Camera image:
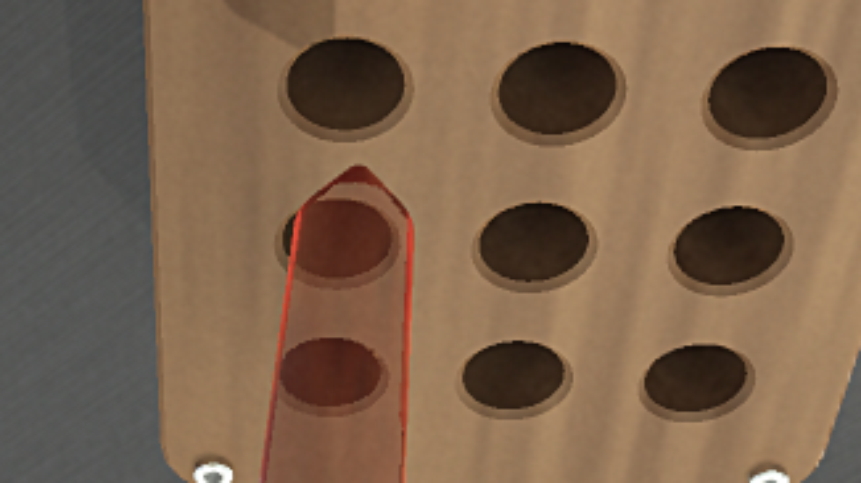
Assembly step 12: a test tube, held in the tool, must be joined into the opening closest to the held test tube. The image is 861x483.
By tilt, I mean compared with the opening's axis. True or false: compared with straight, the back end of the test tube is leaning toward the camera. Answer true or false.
true
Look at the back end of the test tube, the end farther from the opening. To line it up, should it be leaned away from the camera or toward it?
Away
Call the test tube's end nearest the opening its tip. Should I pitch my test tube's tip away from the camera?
No.
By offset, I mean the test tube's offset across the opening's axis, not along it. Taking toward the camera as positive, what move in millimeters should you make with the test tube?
1 mm
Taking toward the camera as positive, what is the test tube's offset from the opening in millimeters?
-1 mm
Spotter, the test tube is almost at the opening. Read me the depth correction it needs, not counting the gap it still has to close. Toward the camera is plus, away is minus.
+1 mm
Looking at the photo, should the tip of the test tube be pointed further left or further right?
It should be pointed further left.
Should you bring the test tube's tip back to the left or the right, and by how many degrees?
The left, 4°
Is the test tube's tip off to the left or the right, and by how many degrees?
The right, 4°
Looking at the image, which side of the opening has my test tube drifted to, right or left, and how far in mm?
Right, 1 mm
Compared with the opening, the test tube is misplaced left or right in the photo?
Right
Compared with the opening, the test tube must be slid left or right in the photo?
Left
